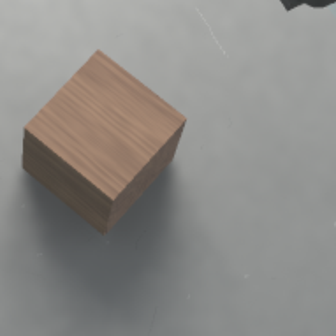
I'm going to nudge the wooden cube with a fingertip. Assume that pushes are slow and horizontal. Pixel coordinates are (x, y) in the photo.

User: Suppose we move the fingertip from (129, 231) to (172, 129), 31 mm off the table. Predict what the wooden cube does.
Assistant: It slides, and turns counterclockwise by about 15° (seen from above).
